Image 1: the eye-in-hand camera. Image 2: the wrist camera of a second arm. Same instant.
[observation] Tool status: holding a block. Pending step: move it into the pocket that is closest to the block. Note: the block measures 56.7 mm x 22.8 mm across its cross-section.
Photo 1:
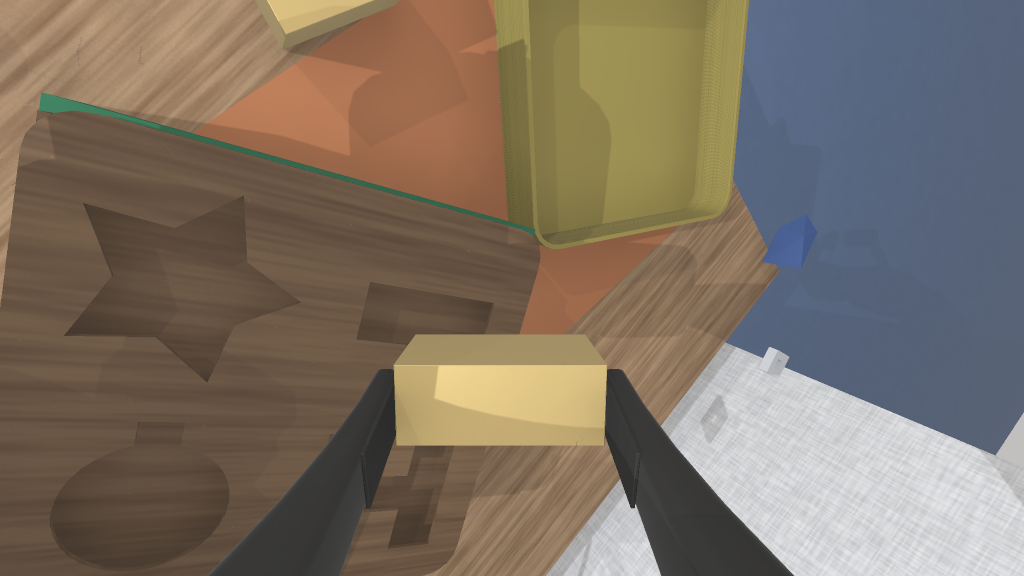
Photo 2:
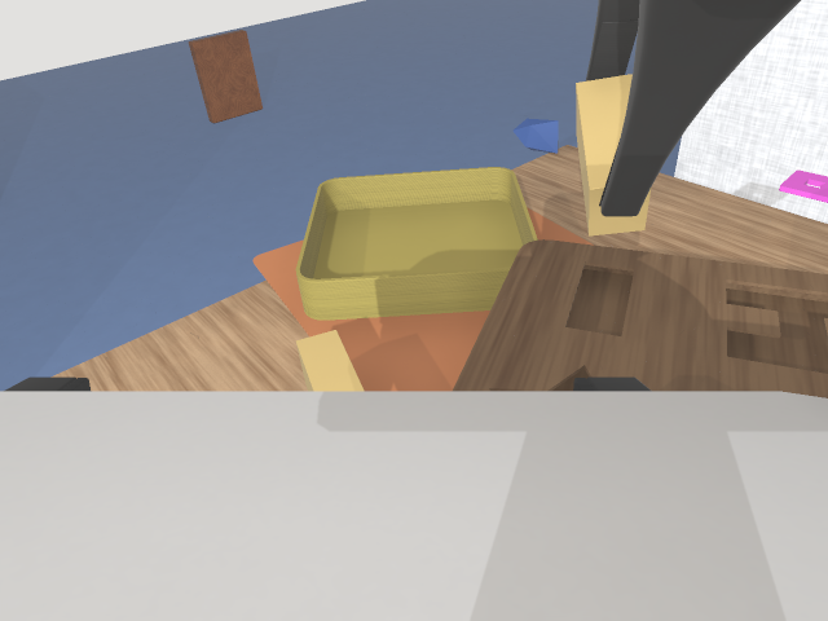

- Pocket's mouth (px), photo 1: [429, 320]
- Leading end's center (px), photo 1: [500, 366]
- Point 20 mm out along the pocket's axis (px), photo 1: [445, 335]
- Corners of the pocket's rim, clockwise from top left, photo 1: [370, 281], [494, 303], [480, 352], [356, 339]
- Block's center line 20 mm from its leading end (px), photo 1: [500, 388]
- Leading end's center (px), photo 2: [608, 180]
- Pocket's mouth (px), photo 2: [601, 296]
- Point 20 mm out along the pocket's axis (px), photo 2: [606, 261]
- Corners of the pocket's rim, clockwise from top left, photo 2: [585, 262], [634, 268], [621, 336], [565, 327]
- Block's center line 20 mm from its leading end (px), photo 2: [610, 150]
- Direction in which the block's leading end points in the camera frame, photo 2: [0.24, 0.45, 0.86]
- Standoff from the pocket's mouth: 59 mm
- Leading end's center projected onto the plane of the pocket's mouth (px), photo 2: [594, 289]
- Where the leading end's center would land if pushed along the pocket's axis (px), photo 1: [441, 313]
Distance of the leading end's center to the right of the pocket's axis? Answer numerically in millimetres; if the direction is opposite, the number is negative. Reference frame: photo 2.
-4
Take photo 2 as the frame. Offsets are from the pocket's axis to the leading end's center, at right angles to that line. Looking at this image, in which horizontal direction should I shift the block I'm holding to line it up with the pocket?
To the right.
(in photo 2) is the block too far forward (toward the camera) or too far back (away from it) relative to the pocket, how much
too far back, 5 mm
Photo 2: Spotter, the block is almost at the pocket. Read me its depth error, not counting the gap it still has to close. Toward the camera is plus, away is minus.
-5 mm
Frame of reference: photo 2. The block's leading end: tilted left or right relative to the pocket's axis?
Right
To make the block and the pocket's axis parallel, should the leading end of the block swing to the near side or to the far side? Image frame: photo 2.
Near side
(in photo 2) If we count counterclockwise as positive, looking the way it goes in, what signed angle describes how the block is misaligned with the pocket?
16°
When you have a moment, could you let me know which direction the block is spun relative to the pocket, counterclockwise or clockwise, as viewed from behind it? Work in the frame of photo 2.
Counterclockwise
